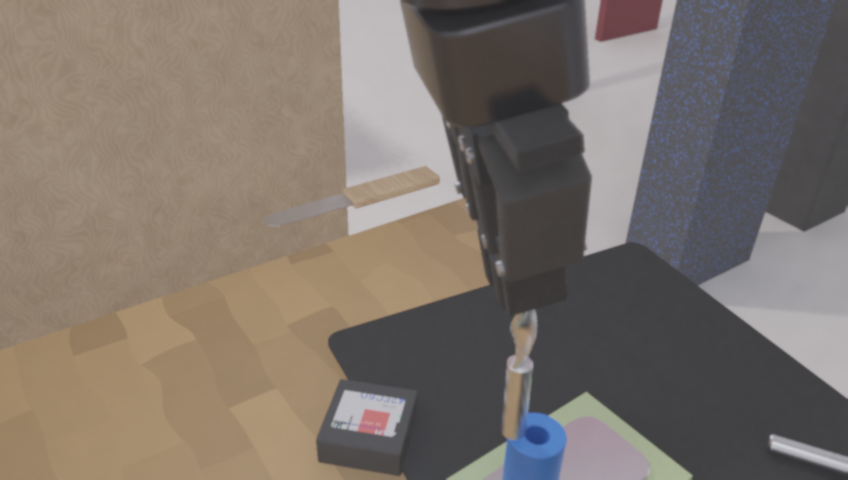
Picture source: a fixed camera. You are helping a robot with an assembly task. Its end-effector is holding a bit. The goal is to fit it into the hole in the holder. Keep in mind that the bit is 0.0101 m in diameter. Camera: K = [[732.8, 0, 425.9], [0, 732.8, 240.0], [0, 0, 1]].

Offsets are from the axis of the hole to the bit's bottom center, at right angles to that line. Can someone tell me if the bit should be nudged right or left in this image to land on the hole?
It should be nudged right.
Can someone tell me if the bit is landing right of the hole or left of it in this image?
It's landing left of it.
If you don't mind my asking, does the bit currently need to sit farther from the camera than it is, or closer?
farther
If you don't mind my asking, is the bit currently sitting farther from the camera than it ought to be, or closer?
closer
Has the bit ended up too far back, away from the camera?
No
